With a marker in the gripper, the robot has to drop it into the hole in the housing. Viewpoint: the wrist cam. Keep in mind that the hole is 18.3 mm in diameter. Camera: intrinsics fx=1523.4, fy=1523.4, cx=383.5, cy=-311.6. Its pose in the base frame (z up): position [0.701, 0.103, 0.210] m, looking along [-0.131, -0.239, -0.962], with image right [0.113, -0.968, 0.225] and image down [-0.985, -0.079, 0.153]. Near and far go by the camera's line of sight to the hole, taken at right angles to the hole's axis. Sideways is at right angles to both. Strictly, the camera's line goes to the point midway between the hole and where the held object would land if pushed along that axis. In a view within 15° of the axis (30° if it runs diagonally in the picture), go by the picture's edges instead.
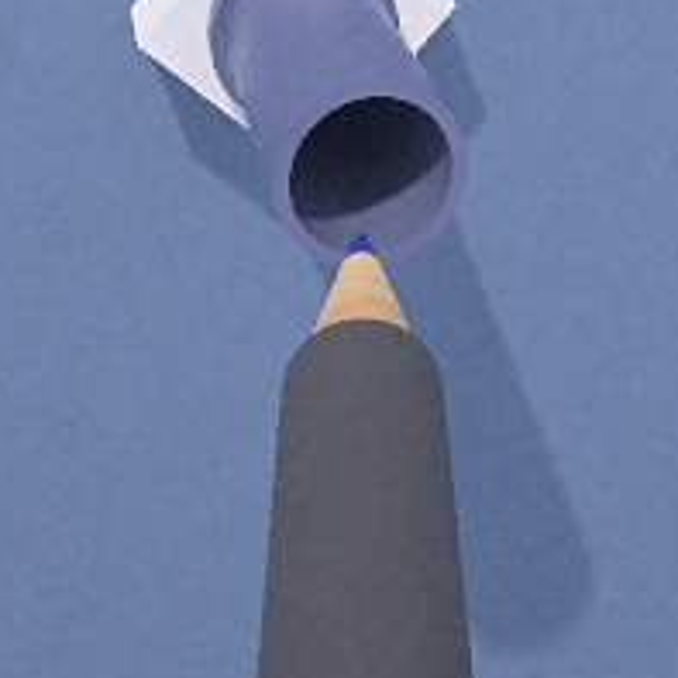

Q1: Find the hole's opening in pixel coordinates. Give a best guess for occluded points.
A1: [371, 175]
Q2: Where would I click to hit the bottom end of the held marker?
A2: [361, 238]
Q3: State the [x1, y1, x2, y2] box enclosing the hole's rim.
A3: [289, 96, 452, 254]
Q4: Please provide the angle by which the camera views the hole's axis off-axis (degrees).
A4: 29°
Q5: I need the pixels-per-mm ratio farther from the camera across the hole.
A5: 8.3
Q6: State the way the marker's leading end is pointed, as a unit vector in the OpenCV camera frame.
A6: [-0.02, -0.11, 0.99]
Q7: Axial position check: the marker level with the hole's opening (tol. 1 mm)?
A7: no
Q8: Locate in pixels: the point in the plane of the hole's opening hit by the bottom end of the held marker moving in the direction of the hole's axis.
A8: [348, 207]
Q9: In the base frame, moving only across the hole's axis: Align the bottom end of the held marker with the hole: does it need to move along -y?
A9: yes
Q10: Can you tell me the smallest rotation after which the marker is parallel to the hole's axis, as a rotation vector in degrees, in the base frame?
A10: [12, -1, 0]
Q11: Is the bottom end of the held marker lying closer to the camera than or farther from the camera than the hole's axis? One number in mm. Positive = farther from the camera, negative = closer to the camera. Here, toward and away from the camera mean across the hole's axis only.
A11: +2
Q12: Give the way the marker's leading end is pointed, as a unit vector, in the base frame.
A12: [-0.02, -0.21, -0.98]
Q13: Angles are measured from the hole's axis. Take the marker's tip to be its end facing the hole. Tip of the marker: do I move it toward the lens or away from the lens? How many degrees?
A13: Toward the lens, 7°
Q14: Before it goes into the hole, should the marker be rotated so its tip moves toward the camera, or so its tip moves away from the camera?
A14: It should be rotated so its tip moves toward the camera.
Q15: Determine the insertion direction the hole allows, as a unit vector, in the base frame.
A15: [0.00, 0.00, -1.00]
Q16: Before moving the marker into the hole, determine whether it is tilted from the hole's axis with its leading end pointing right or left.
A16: right
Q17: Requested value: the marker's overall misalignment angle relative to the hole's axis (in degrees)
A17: 12°
